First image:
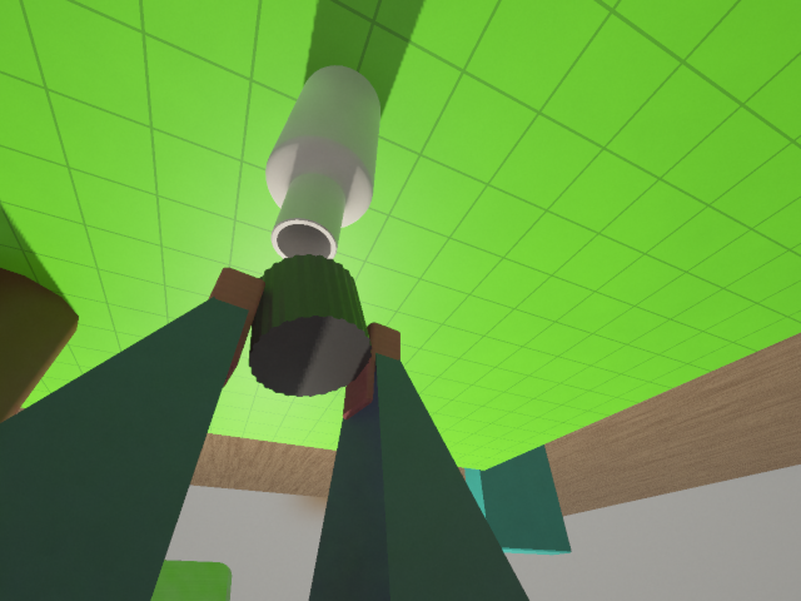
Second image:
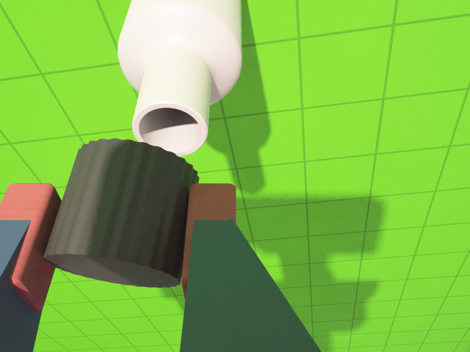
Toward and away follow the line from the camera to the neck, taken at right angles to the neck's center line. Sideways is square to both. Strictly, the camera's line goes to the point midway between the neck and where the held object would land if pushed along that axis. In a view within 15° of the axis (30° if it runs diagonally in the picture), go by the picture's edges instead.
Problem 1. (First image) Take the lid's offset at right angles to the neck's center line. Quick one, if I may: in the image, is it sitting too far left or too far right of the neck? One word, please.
right

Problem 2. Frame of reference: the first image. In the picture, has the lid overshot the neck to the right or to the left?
It has overshot to the right.

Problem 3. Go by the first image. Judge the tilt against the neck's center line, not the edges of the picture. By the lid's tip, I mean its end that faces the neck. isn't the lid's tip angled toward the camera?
no

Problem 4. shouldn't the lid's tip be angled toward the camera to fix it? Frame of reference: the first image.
yes

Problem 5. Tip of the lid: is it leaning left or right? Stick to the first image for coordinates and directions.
Left.

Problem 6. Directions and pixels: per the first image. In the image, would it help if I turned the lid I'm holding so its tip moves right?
Yes

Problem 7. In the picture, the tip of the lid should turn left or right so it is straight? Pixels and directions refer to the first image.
right

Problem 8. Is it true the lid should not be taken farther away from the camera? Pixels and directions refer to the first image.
Yes
